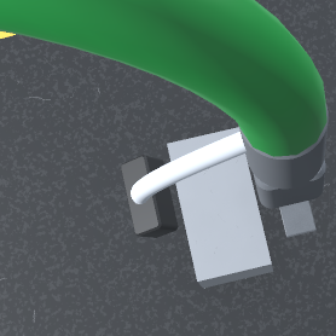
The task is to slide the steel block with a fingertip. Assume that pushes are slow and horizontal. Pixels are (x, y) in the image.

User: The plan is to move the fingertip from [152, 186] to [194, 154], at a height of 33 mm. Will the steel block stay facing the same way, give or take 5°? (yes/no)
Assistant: no

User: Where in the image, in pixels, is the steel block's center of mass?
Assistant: [221, 208]

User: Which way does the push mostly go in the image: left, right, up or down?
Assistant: right
